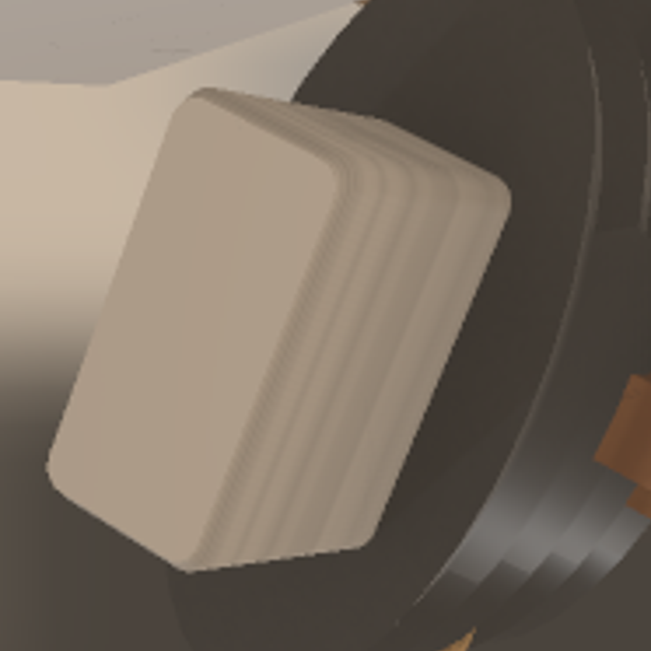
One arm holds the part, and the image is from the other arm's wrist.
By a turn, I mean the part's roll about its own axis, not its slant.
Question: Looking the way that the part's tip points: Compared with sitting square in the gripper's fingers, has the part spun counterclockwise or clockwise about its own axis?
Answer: counterclockwise

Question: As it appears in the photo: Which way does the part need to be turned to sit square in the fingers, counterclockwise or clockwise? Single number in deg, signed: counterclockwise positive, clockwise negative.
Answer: 17
